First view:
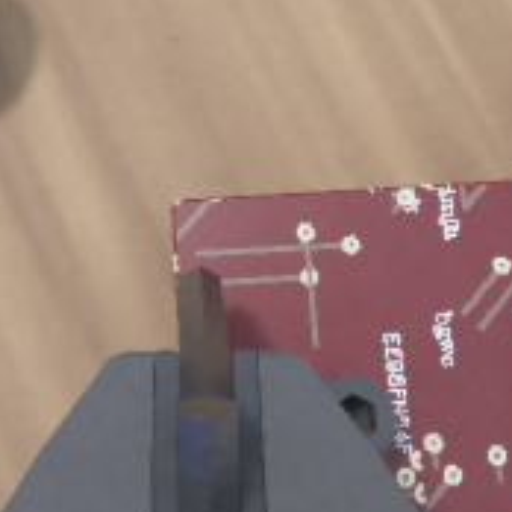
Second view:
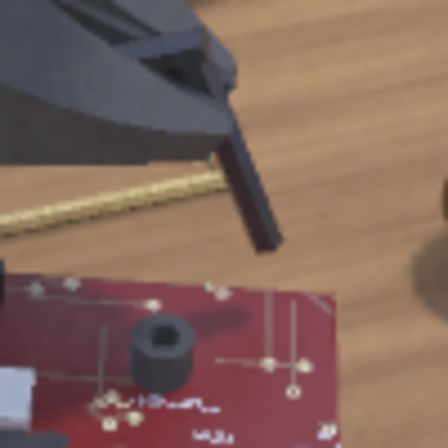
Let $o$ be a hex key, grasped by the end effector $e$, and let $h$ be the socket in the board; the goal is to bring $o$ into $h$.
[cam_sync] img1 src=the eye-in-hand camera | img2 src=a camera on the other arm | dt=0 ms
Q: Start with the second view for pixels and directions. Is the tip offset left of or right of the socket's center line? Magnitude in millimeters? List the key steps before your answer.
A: Tip at x=268, y=244, socket at x=163, y=336
Gap along the axis ≈ 3.8 mm
Pushed straight in, it lands at x=265, y=266
Its miss has a component of 93.3 px right
Scale that way ≈ 7.94 px/mm
Offset = 93.3 / 7.94 = 11.8 mm
Answer: Right, 11.8 mm

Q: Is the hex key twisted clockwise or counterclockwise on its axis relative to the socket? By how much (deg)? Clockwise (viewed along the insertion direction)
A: Clockwise, 3°

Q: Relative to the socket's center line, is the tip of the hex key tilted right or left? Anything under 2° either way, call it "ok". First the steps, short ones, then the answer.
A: Tip at x=268, y=244
30 mm back along its center line: x=196, y=65
If it were straight, that would be at x=293, y=57
The difference has a component of 95.5 px left
At about 8.55 px/mm, that's 95.5 / 8.55 = 11.2 mm
Its rear end leans asin(11.2 / 30) = 22° that way, so its tip points right
Answer: Right

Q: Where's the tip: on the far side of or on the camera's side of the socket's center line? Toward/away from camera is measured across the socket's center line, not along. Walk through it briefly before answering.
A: Tip at x=268, y=244, socket at x=163, y=336
Gap along the axis ≈ 3.8 mm
Pushed straight in, it lands at x=265, y=266
Its miss has a component of 80.8 px away from the camera
Scale that way ≈ 5.61 px/mm
Offset = 80.8 / 5.61 = 14.4 mm
Answer: Far side
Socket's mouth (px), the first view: x=354, y=418
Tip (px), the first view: x=200, y=287
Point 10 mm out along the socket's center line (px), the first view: x=369, y=422
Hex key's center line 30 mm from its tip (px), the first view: x=207, y=422
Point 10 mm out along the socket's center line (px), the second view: x=168, y=278
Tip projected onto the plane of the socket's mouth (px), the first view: x=200, y=290

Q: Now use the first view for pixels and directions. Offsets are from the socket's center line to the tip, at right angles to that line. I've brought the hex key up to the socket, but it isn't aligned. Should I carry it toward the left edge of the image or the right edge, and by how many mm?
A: The right edge, 14.4 mm

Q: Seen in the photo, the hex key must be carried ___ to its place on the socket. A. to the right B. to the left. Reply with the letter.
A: A
